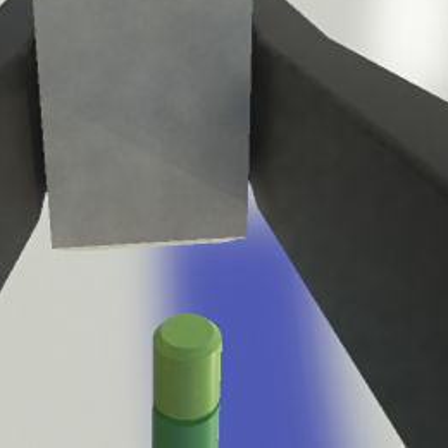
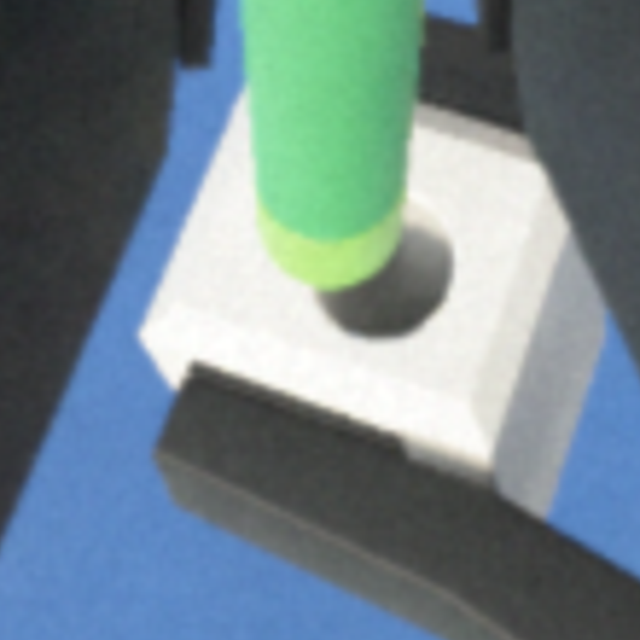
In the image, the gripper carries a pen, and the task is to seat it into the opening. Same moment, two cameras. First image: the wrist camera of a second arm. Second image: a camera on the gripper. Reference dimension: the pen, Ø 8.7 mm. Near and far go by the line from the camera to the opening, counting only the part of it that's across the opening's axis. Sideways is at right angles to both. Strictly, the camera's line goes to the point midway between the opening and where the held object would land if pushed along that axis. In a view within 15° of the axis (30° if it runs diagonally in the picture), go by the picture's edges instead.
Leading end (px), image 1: (187, 330)
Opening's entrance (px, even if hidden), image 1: (161, 200)
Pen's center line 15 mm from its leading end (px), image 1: (185, 431)
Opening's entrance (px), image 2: (383, 264)
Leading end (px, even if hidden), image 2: (330, 216)
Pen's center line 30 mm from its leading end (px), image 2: (332, 36)
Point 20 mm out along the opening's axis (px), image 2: (351, 168)
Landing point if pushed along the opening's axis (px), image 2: (364, 306)
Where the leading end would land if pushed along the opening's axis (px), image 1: (186, 198)
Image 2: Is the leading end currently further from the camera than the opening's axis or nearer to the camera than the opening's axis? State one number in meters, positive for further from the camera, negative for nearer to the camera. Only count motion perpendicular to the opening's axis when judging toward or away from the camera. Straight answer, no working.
-0.0020
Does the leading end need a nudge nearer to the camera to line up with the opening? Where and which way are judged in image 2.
No
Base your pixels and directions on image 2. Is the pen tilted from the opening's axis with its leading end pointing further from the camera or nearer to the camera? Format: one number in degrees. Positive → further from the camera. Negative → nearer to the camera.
3
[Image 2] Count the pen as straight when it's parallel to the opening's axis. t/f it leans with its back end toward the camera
true
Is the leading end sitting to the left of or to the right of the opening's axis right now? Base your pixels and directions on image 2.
Left
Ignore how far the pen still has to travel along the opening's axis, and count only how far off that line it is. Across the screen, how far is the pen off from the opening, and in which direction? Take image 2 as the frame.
2.1 mm to the left
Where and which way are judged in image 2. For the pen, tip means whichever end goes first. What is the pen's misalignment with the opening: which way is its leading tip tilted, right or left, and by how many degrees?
Left, 6 degrees
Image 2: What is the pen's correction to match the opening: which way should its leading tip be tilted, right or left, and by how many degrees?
Right, 6 degrees
